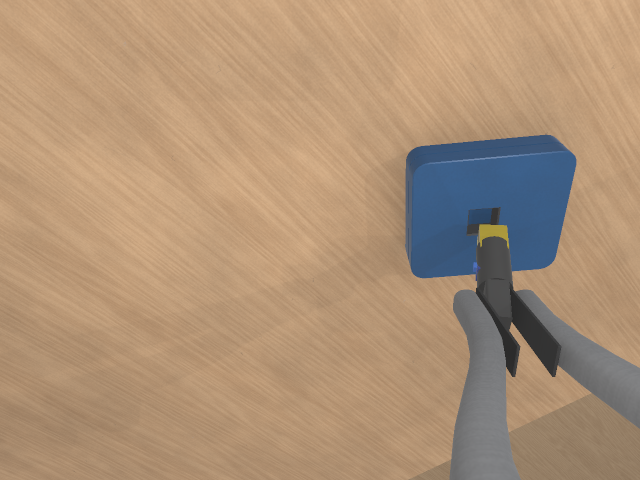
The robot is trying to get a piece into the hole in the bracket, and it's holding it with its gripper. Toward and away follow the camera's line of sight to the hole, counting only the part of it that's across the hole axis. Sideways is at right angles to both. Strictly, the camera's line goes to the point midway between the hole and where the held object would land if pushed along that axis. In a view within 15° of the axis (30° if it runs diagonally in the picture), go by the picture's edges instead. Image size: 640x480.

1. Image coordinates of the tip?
(491, 233)
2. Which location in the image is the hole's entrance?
(483, 221)
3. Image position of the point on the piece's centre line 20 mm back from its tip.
(494, 273)
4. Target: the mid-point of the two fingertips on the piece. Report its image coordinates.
(492, 300)
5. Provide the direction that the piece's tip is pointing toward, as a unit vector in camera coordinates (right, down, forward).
[0.19, -0.73, 0.65]
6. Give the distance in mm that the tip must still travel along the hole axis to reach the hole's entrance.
7.2 mm
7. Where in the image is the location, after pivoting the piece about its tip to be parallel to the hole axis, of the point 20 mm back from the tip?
(508, 264)
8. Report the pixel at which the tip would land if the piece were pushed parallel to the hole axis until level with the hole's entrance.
(486, 223)
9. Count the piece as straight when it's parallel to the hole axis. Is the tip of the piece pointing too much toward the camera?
Yes
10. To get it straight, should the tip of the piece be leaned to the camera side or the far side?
Lean it 6° to the far side.
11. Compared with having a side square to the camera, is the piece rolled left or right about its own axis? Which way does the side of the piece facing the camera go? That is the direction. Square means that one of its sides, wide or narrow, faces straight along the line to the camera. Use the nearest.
Right
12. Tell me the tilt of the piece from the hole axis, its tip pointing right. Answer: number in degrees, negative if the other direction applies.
17
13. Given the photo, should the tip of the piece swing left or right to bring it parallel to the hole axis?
Left
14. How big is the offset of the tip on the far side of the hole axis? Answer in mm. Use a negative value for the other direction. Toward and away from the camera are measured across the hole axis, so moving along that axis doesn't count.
1.3
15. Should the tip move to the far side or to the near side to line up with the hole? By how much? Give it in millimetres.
Near side, 1.3 mm
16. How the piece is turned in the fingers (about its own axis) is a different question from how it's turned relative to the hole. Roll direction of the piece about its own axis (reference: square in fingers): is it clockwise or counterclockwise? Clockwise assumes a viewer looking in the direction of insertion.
Counterclockwise
